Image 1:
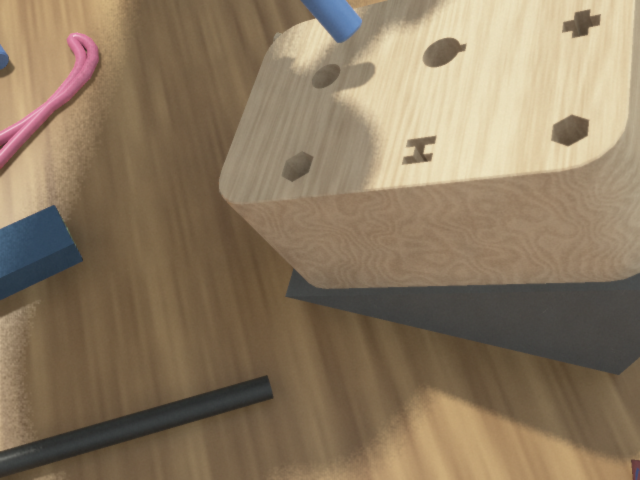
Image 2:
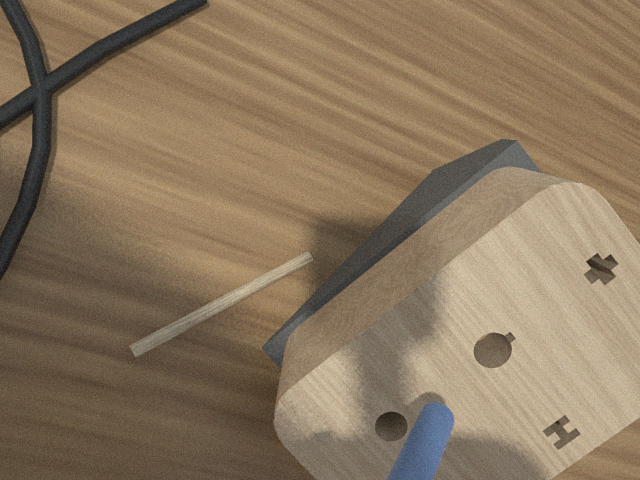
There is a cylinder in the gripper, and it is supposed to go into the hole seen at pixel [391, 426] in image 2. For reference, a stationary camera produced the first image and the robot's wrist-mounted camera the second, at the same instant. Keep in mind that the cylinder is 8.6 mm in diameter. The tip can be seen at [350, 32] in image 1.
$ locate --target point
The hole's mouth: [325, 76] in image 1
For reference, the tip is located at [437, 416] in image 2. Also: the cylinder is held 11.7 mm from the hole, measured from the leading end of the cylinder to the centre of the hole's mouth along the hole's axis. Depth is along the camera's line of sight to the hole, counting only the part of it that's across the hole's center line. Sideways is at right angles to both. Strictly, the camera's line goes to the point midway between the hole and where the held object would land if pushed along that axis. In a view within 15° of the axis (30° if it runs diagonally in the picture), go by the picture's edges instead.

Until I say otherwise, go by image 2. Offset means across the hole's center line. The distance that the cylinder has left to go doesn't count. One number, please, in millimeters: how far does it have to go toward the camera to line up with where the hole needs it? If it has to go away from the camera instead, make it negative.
-6.3 mm

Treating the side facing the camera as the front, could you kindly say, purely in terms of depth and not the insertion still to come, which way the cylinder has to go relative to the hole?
Toward the back

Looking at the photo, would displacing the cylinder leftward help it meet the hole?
Yes

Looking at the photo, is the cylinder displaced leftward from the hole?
No

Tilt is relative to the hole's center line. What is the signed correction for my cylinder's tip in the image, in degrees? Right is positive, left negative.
-23°

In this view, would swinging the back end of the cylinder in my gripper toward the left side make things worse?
Yes
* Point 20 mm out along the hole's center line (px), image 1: [289, 23]
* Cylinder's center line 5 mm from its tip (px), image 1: [338, 18]
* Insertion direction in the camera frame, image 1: [0.48, 0.53, 0.70]
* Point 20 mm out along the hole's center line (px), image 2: [400, 471]
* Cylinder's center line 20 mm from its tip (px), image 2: [417, 462]
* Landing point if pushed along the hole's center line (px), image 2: [429, 394]
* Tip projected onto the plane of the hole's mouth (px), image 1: [370, 64]

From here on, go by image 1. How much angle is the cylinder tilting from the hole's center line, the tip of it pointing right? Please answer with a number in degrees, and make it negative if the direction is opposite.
7

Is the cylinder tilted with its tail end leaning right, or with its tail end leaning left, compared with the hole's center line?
Left

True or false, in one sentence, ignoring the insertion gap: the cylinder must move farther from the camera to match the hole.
True, it must move farther from the camera.

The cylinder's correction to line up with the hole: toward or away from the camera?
Away

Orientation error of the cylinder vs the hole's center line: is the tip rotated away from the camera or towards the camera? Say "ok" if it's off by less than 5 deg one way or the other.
Towards

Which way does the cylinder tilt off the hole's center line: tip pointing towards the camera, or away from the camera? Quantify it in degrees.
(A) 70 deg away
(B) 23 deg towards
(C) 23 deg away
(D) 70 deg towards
B
